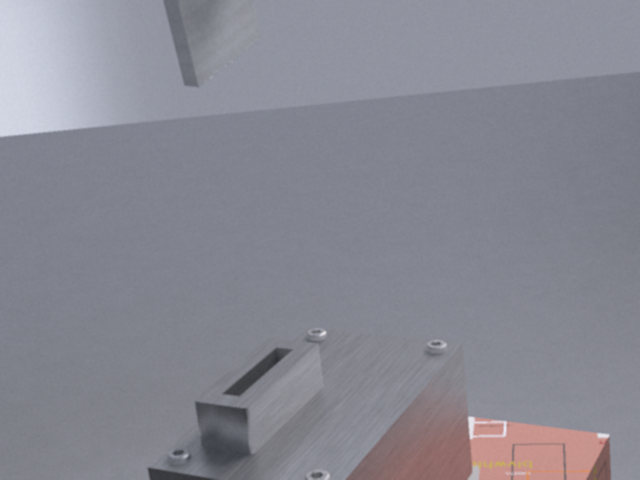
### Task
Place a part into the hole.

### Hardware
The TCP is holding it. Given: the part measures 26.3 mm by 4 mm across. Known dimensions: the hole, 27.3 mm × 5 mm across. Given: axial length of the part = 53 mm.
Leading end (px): (224, 61)
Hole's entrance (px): (258, 370)
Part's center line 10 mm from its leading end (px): (215, 21)
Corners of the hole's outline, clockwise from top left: (221, 394), (276, 347), (293, 349), (239, 396)
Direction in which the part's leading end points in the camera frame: [0.17, 0.83, 0.53]
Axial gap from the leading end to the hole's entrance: 77 mm
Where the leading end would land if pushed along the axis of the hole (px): (265, 364)
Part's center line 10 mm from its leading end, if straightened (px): (218, 18)
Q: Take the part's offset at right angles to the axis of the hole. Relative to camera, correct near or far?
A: Near
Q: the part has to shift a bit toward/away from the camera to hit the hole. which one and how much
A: toward, 3 mm
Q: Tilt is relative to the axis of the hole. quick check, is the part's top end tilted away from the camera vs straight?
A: no
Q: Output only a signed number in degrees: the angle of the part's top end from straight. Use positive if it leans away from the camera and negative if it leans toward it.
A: -13
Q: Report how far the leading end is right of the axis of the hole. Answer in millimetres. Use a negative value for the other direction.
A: 2
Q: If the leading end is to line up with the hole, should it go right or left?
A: Left
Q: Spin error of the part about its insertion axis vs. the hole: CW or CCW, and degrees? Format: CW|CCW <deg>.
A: CW 5
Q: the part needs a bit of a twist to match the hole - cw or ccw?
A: ccw
